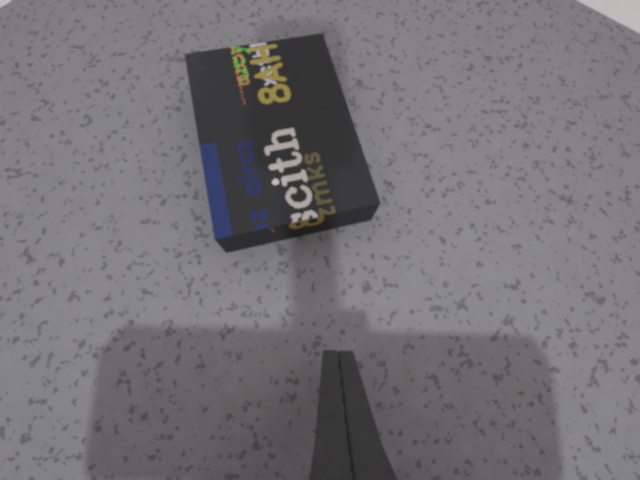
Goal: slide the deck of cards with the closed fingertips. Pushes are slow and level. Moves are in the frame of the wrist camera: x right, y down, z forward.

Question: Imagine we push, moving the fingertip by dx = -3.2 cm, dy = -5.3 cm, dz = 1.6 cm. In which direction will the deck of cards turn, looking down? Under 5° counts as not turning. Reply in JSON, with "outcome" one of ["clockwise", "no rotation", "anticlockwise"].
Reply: {"outcome": "clockwise"}

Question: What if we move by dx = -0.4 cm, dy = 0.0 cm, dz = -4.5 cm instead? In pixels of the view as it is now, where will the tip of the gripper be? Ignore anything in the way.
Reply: (326, 468)
